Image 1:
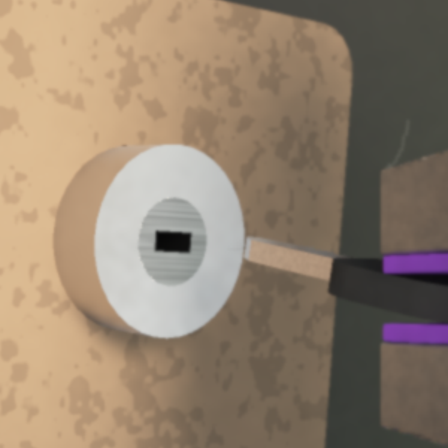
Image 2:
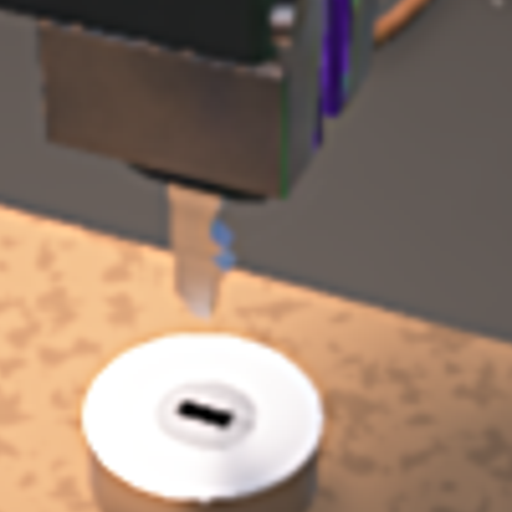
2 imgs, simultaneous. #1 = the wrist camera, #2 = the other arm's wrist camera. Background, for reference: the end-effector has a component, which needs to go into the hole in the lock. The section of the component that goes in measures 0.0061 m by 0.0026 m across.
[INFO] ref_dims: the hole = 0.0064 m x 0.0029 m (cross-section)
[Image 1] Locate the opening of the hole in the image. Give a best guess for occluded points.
(173, 241)
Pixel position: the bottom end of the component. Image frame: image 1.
(250, 247)
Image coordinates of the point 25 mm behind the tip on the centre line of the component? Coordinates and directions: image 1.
(410, 284)
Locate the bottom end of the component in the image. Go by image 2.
(206, 310)
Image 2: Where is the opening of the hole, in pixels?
(204, 414)
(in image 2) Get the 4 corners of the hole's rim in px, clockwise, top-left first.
(183, 398), (236, 413), (226, 430), (173, 414)
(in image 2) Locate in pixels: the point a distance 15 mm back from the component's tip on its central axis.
(203, 208)
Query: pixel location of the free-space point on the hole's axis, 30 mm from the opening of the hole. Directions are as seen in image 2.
(208, 201)
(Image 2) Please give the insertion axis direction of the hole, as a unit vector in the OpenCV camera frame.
[-0.07, 0.71, 0.70]
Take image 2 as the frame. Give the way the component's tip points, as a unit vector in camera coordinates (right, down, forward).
[-0.04, 0.63, 0.78]
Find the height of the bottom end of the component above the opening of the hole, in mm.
15.3 mm
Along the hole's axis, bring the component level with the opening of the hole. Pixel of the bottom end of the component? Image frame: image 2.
(204, 413)
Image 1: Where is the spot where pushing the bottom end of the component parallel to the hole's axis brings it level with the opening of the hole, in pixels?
(172, 241)
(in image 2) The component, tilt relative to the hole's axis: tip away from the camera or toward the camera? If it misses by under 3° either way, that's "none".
Away
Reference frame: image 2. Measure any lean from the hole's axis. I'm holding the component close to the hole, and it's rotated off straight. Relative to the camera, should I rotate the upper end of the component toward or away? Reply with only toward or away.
away
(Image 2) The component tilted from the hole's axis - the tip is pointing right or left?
Right
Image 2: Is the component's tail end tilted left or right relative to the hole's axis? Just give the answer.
Left
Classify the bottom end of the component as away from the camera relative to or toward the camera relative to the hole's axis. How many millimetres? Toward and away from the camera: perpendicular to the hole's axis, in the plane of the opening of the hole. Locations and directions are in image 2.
Away, 0.1 mm
